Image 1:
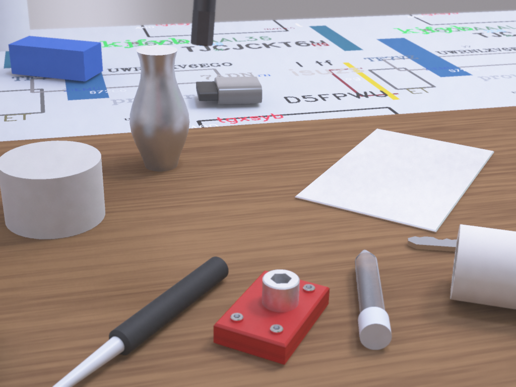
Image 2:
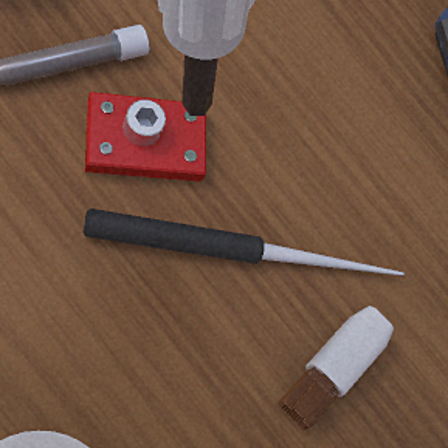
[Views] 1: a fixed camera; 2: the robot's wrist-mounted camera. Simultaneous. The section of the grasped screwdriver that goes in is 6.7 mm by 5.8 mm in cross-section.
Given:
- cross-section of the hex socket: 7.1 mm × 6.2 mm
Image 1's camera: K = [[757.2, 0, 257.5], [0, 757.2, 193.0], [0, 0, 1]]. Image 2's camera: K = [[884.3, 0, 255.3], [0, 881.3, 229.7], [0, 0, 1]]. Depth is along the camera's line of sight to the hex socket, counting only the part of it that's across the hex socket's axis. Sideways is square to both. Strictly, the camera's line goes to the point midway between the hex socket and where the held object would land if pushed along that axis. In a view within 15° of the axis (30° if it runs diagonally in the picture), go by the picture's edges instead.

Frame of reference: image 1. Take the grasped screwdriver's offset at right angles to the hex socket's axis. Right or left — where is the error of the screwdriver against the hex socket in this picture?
Left
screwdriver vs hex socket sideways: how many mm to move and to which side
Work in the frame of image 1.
25.6 mm, right
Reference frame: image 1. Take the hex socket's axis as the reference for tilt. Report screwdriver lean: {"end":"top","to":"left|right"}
{"end":"top","to":"right"}
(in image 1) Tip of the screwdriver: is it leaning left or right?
Left.
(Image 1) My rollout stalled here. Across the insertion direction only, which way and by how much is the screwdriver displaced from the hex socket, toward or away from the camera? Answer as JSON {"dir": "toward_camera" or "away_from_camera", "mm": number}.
{"dir": "away_from_camera", "mm": 13.1}
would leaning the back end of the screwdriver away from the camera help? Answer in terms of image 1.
no
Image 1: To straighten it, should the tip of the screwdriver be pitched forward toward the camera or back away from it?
The tip should be pitched back away from the camera.
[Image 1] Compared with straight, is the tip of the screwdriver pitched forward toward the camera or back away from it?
The tip is pitched forward toward the camera.
